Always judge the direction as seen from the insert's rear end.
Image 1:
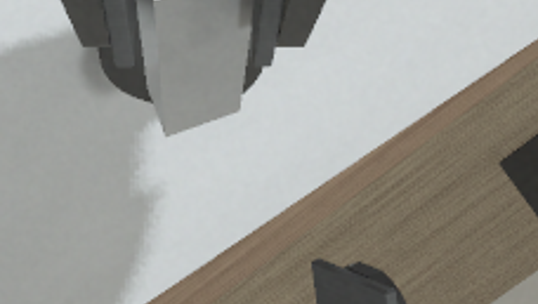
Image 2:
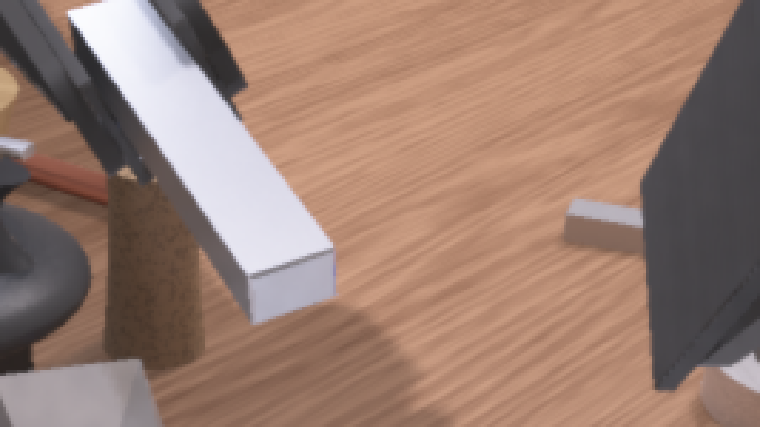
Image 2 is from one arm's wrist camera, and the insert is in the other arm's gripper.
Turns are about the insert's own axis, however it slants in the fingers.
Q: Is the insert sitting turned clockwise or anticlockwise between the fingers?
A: anticlockwise
